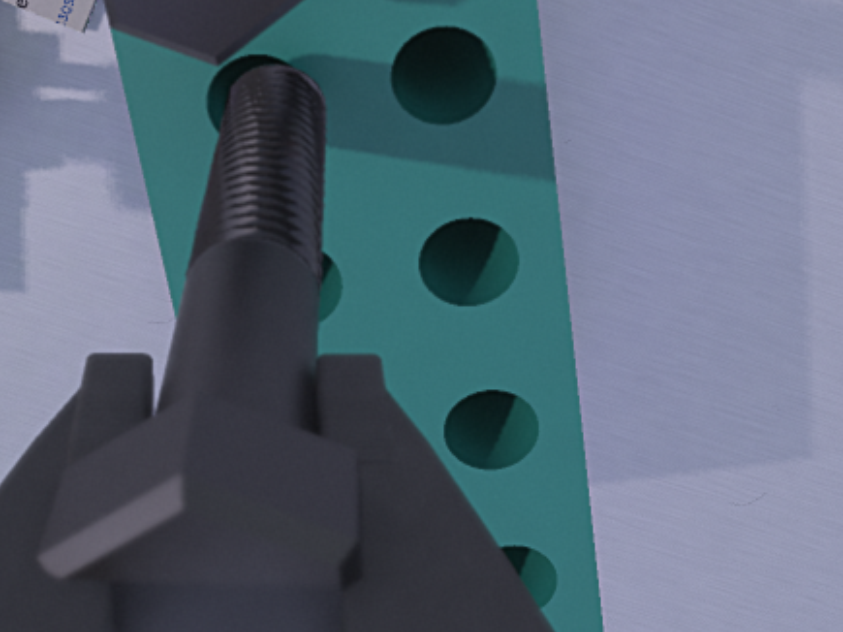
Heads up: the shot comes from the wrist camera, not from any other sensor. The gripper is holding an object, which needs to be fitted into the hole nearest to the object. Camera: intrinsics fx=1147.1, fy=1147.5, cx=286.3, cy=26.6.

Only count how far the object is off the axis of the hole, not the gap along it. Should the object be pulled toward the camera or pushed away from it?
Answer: pushed

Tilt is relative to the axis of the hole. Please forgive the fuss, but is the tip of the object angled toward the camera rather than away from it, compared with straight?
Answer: Yes

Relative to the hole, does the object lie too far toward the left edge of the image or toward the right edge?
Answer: It lies too far toward the right edge.
